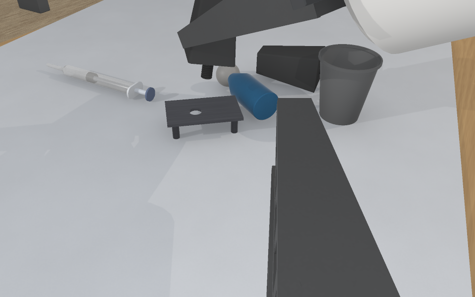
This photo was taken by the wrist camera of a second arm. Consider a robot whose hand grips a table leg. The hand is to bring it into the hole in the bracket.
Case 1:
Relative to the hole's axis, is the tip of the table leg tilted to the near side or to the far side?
Near side
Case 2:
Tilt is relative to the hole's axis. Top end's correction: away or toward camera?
toward
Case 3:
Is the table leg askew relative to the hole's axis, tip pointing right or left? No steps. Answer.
Left
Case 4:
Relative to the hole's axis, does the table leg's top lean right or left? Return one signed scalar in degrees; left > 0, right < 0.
-8.6
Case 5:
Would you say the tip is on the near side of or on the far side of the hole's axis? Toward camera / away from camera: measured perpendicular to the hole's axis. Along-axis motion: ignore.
Far side
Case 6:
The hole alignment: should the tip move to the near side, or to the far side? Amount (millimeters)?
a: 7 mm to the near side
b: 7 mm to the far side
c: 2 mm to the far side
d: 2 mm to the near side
a
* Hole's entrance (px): (195, 111)
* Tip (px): (206, 77)
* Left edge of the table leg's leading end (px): (200, 76)
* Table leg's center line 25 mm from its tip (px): (210, 41)
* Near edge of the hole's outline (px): (195, 114)
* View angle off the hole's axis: 58.1 degrees
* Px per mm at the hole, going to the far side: 0.7
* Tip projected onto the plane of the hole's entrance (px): (207, 105)
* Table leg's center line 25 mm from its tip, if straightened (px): (205, 42)
